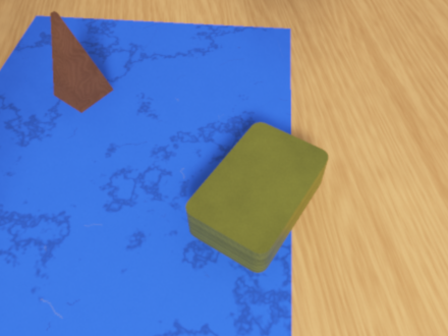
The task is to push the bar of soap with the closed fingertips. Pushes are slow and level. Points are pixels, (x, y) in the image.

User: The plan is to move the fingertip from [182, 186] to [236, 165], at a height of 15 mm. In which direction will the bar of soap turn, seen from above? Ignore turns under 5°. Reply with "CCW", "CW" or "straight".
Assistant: CW

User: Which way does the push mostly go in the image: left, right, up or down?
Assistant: right
